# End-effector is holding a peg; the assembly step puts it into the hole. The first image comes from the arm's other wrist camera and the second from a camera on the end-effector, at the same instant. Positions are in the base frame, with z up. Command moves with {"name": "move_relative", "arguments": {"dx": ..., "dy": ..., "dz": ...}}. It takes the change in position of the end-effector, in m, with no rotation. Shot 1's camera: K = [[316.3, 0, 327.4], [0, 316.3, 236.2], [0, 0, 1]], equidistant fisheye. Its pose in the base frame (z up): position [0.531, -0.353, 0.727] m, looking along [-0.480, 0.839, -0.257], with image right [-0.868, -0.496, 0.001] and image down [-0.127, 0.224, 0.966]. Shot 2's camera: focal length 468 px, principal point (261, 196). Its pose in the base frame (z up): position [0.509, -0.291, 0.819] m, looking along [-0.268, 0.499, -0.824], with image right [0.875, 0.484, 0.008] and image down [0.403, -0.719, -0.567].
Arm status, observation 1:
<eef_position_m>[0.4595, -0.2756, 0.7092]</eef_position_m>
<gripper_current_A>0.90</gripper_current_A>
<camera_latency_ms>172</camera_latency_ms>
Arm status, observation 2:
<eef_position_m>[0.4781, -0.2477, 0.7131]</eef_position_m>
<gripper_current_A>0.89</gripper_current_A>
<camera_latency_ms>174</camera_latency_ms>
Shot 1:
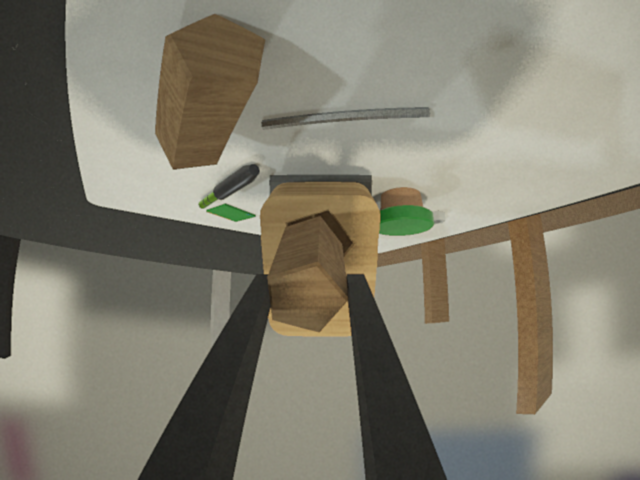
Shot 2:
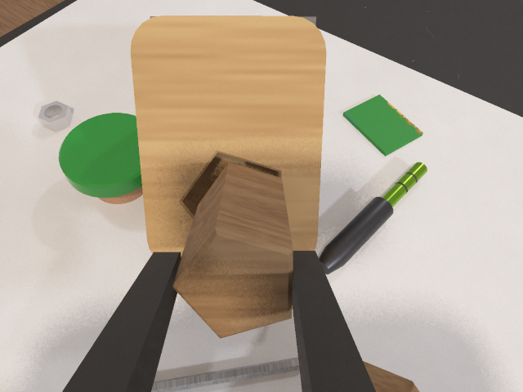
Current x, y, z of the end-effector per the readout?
[0.4781, -0.2477, 0.7131]
